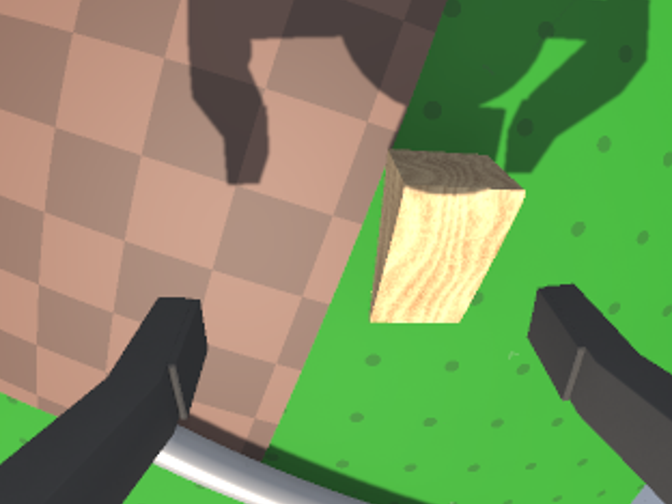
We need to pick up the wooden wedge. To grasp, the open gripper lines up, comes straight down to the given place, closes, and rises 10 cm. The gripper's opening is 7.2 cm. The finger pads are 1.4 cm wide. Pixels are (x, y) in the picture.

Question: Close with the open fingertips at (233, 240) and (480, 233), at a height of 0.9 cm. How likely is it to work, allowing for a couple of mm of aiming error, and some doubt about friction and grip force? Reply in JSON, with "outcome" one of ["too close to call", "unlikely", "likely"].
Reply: {"outcome": "too close to call"}
